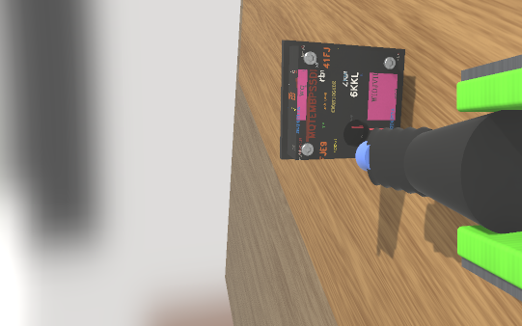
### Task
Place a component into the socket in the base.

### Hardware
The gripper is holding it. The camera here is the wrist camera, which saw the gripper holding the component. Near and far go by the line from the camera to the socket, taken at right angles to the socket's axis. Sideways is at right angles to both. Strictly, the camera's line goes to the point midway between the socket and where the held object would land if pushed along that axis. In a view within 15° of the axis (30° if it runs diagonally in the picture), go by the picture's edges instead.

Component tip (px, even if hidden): (369, 155)
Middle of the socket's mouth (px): (356, 133)
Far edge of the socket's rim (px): (368, 138)
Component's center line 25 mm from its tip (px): (394, 158)
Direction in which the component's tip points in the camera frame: [-0.43, -0.02, 0.90]
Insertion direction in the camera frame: [-0.43, -0.17, 0.89]
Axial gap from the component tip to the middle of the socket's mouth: 26 mm
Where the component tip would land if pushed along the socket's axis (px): (348, 145)
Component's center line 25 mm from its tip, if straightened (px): (394, 167)
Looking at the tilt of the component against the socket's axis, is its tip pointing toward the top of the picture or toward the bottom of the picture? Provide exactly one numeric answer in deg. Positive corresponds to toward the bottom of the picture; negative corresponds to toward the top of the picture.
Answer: +7.9
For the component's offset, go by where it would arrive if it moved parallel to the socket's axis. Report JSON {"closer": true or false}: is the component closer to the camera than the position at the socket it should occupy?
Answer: {"closer": true}
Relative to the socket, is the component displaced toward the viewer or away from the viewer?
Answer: Toward the viewer
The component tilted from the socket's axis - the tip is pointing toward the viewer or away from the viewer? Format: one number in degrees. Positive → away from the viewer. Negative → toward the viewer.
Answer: +3.6
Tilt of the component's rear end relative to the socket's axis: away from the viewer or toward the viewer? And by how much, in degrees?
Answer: 3.6° toward
